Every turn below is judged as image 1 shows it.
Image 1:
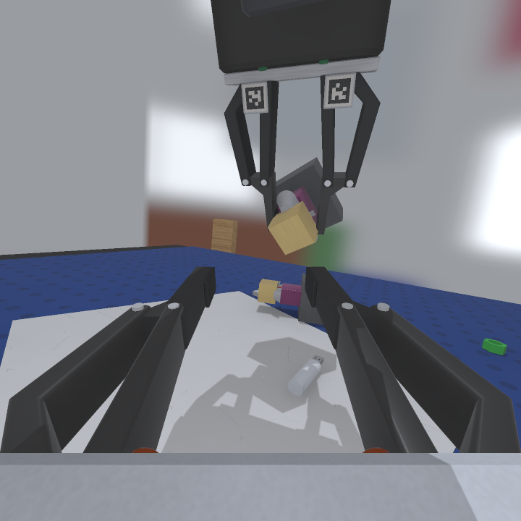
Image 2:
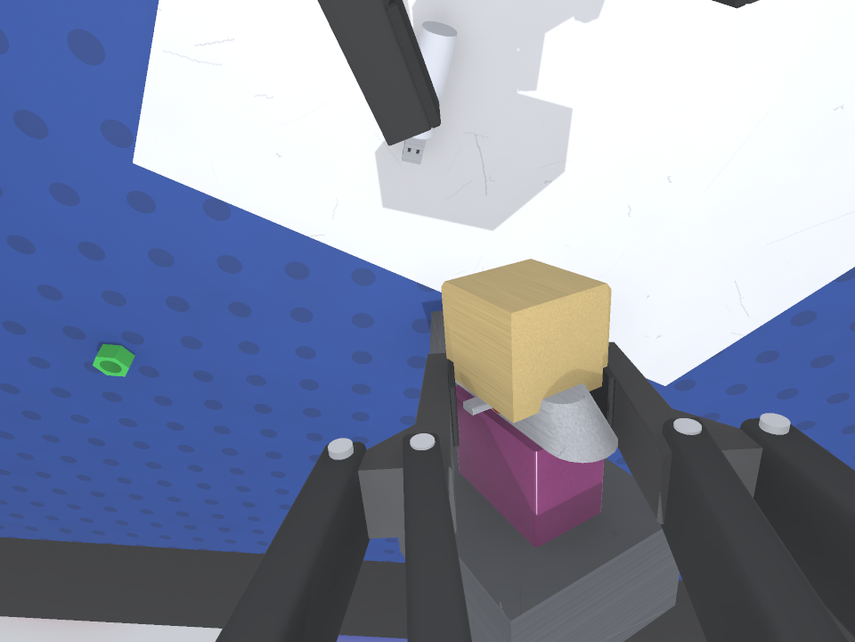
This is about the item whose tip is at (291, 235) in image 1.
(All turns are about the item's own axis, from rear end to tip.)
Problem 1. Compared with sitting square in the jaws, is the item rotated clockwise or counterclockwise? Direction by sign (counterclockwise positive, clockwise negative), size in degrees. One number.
30.2

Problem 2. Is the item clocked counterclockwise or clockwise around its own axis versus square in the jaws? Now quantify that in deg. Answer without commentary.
counterclockwise, 30.2°
